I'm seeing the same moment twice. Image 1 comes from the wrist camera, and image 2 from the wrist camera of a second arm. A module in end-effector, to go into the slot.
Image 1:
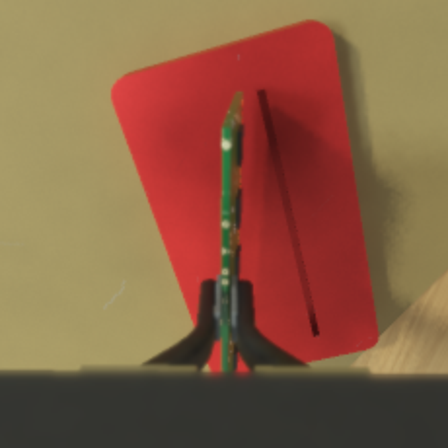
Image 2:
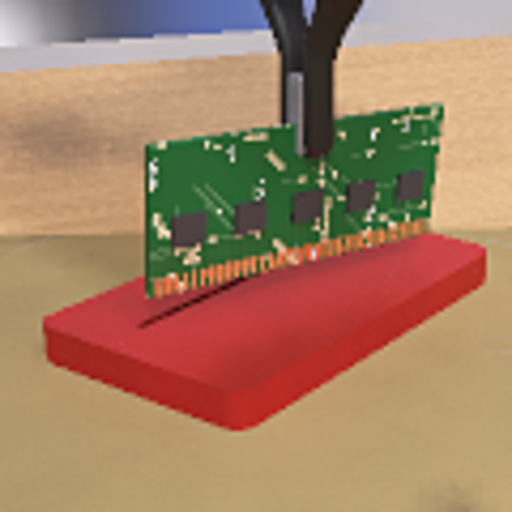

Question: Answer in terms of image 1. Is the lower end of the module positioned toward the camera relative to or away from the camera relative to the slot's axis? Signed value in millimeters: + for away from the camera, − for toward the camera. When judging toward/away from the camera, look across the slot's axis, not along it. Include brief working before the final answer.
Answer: Image 1: leading end at x=236, y=239, slot at x=292, y=228
Image 2: leading end at x=299, y=262, slot at x=258, y=271
Let g be the gap along the axis, d the offset away from image 1's camera, and s the offset to the right in image 1
s ≈ -14.7 mm
In image 1 it looks -1.0 mm out along the axis: 0.41 g + 0.91 d + 0.11 s = -1.0
In image 2 it looks 1.9 mm out along the axis: 0.93 g + 0.26 d + 0.27 s = 1.9
Solving: g = 7.0 mm, d = -2.5 mm
=> -2.5
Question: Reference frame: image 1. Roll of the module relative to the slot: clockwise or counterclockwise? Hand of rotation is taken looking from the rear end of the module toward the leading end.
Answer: Clockwise
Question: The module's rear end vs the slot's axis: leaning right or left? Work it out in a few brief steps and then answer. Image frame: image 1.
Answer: Leading end at x=236, y=239
30 mm back along its center line: x=225, y=302
If it were straight, that would be at x=238, y=299
The difference has a component of 13.6 px left
At about 4.8 px/mm, that's 13.6 / 4.8 = 2.8 mm
Its rear end leans asin(2.8 / 30) = 5° that way, so its leading end points right
=> Left
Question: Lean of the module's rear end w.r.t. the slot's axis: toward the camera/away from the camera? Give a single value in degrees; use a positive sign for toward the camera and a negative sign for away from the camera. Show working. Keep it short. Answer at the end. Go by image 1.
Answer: Leading end at x=236, y=239
30 mm back along its center line: x=225, y=302
If it were straight, that would be at x=238, y=299
The difference has a component of 1.6 px away from the camera
At about 4.14 px/mm, that's 1.6 / 4.14 = 0.4 mm
Its rear end leans asin(0.4 / 30) = 1° that way, so its leading end points toward the camera
=> -1
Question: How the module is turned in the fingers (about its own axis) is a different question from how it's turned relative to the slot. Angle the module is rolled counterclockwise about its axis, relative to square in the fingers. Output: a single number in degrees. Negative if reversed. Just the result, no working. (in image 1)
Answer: 0
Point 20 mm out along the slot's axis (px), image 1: x=300, y=262
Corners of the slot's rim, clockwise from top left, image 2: x=140, y=323, x=346, y=228, x=353, y=230, x=147, y=325
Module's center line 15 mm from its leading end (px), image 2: x=304, y=195
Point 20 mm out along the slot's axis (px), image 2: x=256, y=185
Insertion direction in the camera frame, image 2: [-0.04, 0.90, 0.43]
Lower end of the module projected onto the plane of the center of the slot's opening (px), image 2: x=299, y=292
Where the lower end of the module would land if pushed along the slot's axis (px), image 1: x=236, y=228
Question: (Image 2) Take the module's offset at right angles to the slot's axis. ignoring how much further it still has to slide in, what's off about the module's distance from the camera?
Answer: it's too close
